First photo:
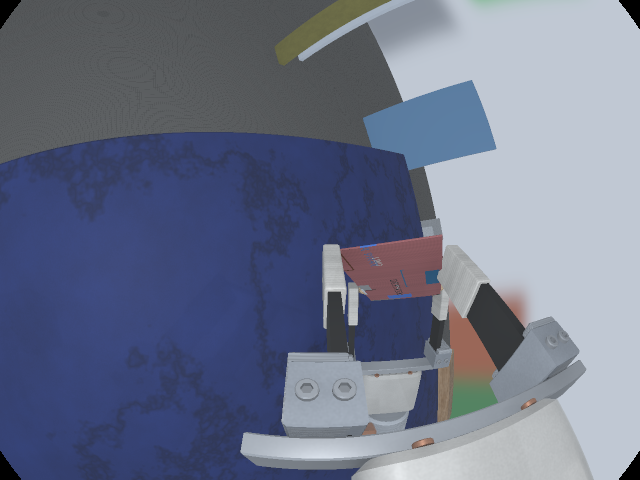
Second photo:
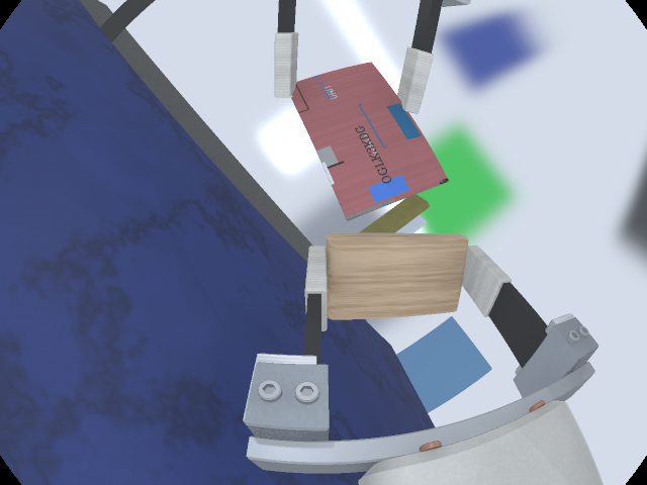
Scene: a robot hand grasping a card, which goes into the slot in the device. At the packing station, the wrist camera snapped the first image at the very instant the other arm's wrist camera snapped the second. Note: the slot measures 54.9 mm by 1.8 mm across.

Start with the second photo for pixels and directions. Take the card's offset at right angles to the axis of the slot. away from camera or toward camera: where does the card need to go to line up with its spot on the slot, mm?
away from camera, 8 mm
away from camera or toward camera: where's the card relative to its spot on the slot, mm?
toward camera, 8 mm
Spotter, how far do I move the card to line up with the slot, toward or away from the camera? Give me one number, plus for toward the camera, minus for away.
-8 mm
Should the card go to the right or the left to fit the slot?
It should go to the left.
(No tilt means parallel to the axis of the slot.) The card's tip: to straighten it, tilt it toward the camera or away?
Away, by 12.9°.
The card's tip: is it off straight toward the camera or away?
Toward, by 12.9°.
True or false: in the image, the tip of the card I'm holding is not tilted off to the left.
True
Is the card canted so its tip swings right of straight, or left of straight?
Right
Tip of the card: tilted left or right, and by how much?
Right by 26.8°
